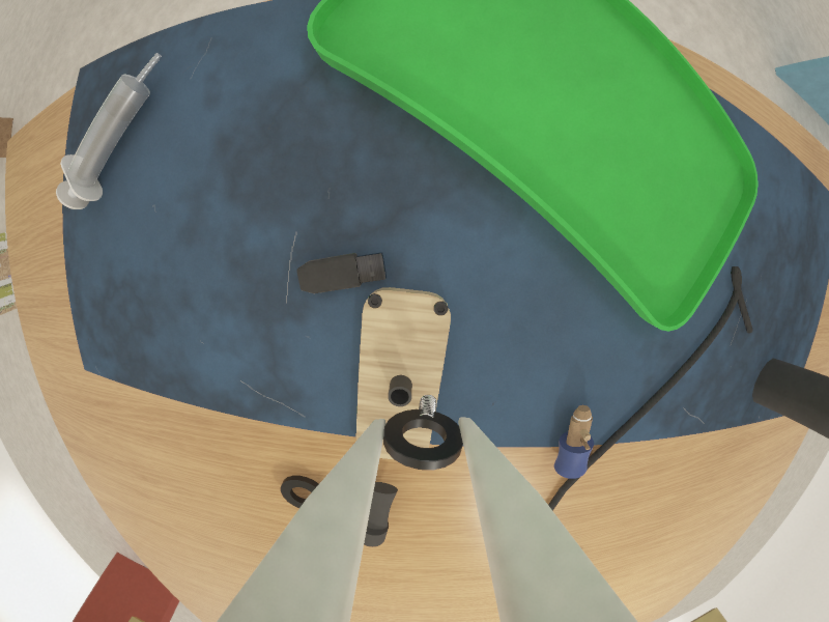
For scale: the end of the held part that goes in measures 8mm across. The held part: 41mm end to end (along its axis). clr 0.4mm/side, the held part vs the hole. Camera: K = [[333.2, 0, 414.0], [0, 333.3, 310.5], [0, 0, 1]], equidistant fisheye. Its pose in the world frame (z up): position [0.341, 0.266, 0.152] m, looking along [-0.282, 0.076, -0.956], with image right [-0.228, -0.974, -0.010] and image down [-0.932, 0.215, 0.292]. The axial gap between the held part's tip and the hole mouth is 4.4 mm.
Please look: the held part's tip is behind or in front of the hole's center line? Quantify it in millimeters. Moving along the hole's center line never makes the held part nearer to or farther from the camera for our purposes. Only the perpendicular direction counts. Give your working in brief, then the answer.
Leading end at [428, 401], hole at [399, 396]
Gap along the axis ≈ 4.4 mm
Pushed straight in, it lands at [428, 396]
Its miss has a component of 1.3 px toward the viewer
Scale that way ≈ 1.8 px/mm
Offset = 1.3 / 1.8 = 0.7 mm
So: 0.7 mm in front

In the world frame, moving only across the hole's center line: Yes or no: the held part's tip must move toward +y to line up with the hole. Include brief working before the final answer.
Move to the right ≈ -13.3 mm, along [-0.25, -0.97, 0.00]
Move away from the viewer ≈ 0.7 mm, along [-0.97, 0.25, 0.00]
y: -13.3 × -0.97 + 0.7 × 0.25 = 13.1 mm
So: yes

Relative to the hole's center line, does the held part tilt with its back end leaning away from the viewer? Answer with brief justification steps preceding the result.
Leading end at [428, 401]
30 mm back along its center line: [422, 444]
If it were straight, that would be at [430, 442]
The difference has a component of 2.5 px away from the viewer
At about 1.97 px/mm, that's 2.5 / 1.97 = 1.3 mm
Its back end leans asin(1.3 / 30) = 2° that way, so its leading end points toward the viewer
So: yes

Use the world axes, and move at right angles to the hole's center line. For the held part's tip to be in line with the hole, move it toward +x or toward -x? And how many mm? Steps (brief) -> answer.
Move to the right ≈ -13.3 mm, along [-0.25, -0.97, 0.00]
Move away from the viewer ≈ 0.7 mm, along [-0.97, 0.25, 0.00]
x: -13.3 × -0.25 + 0.7 × -0.97 = 2.6 mm
So: 2.6 mm +x

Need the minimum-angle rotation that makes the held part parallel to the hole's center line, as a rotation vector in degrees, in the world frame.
[6, 1, 0]

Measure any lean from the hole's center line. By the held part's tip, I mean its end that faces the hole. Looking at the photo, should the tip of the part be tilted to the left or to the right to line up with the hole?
To the left.

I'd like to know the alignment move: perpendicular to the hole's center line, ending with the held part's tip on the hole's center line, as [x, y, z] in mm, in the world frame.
[2.6, 13.1, 0.0]
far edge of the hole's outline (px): [399, 404]
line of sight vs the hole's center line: 32°
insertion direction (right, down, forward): [0.01, -0.29, 0.96]
